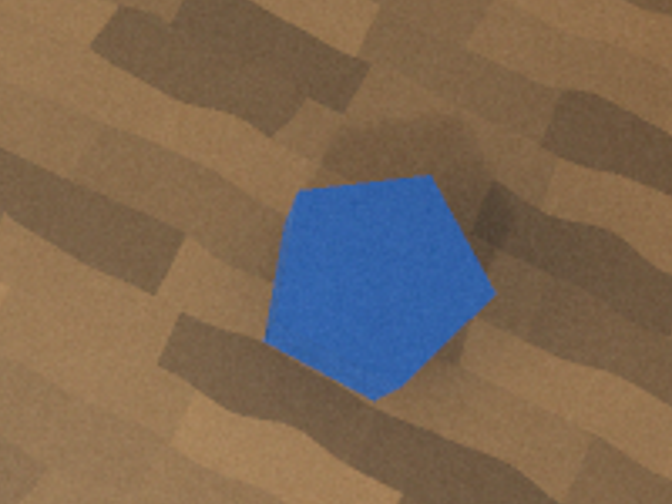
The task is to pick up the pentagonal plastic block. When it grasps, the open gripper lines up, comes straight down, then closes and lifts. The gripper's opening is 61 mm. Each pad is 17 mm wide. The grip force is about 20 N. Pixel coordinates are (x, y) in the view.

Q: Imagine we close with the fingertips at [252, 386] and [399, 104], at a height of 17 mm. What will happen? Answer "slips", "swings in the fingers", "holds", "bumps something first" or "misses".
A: holds
